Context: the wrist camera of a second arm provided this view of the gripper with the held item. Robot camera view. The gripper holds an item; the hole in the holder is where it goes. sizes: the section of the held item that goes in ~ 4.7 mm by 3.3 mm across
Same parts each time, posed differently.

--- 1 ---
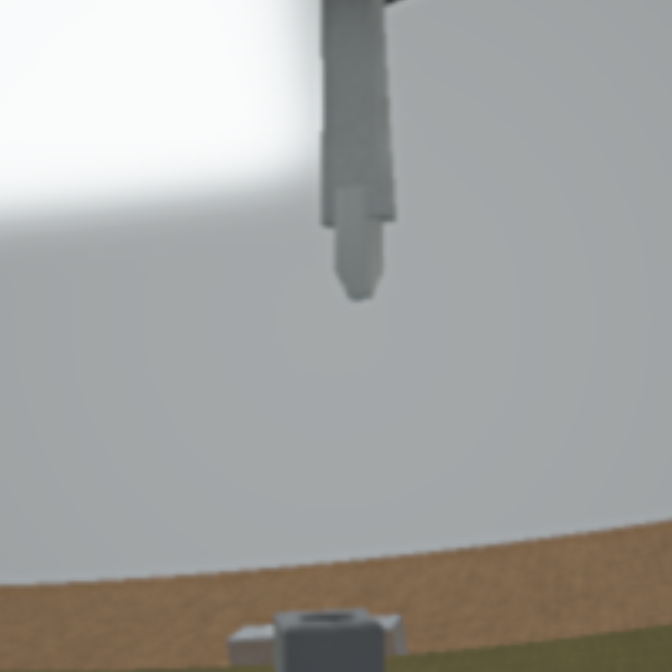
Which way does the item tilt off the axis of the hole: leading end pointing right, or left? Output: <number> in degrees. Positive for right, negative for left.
0
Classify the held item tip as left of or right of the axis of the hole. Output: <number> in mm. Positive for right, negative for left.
+3.6
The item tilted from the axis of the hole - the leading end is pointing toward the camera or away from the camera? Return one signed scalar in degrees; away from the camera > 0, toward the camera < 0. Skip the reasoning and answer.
0
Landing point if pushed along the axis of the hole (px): (366, 615)
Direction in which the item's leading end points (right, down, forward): [0.02, 0.99, -0.11]

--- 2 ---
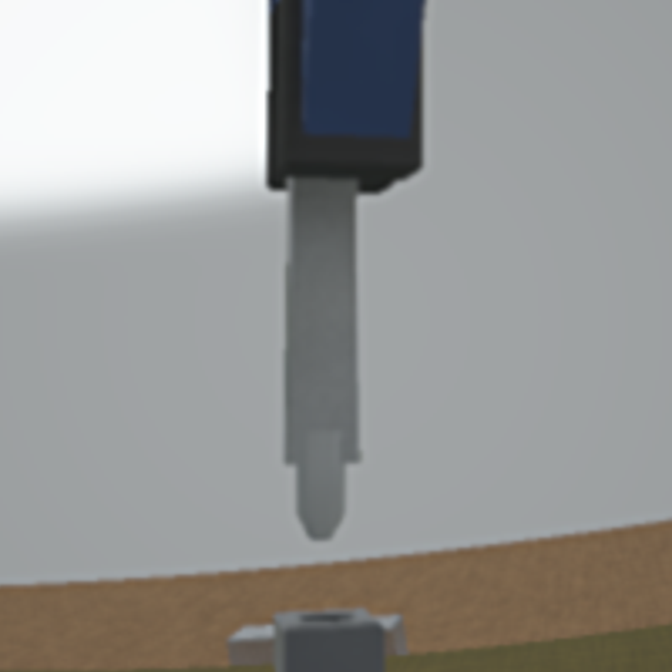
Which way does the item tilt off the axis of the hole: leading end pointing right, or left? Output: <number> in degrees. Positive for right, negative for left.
-1
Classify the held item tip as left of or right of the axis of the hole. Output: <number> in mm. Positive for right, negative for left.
-0.4
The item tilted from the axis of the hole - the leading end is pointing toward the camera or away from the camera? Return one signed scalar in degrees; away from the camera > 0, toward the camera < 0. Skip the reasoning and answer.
+6
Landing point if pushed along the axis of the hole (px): (322, 614)
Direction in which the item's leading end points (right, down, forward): [0.00, 1.00, 0.00]

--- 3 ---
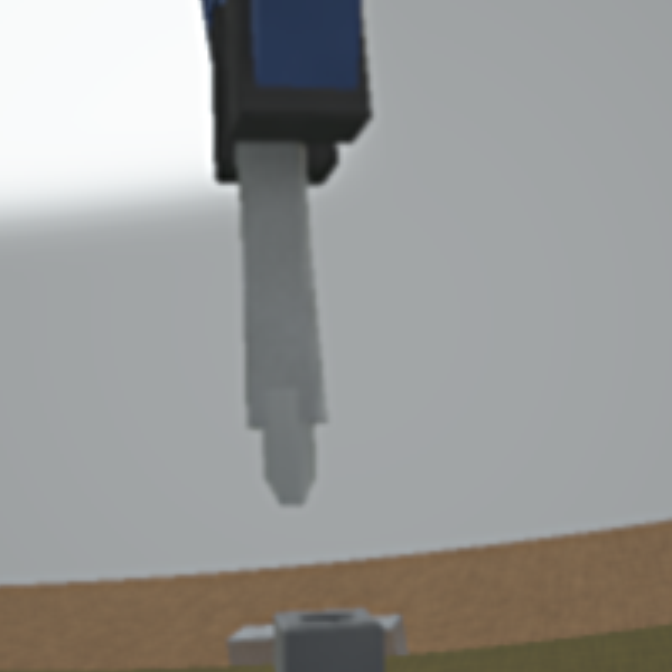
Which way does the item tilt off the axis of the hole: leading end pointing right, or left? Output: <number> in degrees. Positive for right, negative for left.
+3
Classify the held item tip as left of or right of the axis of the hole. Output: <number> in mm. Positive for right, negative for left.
-2.8
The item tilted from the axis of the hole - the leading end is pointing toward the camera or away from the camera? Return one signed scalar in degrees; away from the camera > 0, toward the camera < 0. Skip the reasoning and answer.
-5
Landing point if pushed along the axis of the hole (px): (295, 622)
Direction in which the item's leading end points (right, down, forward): [0.07, 0.98, -0.19]
